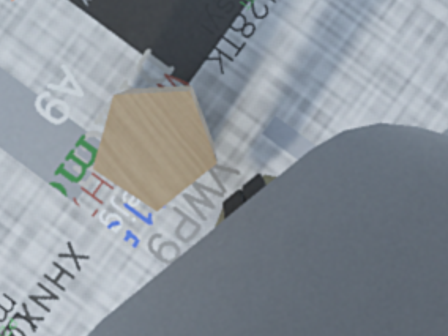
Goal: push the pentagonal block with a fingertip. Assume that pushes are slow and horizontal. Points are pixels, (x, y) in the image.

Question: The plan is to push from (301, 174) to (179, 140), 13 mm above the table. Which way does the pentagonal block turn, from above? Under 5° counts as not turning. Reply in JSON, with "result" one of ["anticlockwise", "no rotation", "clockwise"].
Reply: {"result": "no rotation"}

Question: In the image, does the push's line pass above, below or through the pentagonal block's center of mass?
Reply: Through it

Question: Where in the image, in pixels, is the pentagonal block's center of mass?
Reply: (158, 137)

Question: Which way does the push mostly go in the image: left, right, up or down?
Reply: left
